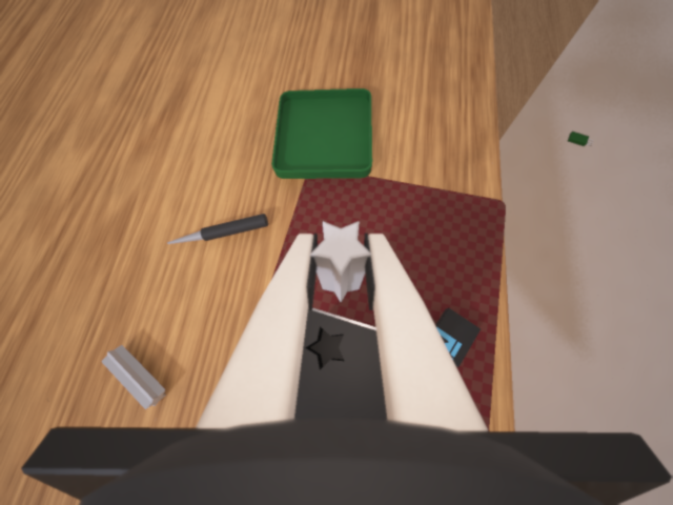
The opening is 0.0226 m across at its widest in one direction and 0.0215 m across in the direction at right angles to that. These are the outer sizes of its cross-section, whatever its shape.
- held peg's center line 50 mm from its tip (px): [340, 256]
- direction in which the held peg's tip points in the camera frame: [0.01, 0.30, 0.95]
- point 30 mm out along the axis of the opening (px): [320, 348]
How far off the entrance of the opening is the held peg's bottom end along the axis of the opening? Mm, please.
Hard to tell when looking along the axis: about 0 to 16 mm. A look from the side would help.
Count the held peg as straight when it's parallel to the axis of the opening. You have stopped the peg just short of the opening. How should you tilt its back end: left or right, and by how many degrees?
Left, 3°
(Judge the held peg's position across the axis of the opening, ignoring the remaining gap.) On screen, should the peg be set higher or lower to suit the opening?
lower
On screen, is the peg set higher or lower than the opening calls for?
higher
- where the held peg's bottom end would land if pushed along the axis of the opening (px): [341, 288]
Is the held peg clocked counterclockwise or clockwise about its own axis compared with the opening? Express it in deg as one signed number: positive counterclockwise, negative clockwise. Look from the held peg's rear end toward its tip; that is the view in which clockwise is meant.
+17
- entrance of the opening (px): [326, 347]
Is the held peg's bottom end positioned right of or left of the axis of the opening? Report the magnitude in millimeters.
right, 8.4 mm
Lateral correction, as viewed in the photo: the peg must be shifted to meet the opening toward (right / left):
Left
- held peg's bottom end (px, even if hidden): [340, 283]
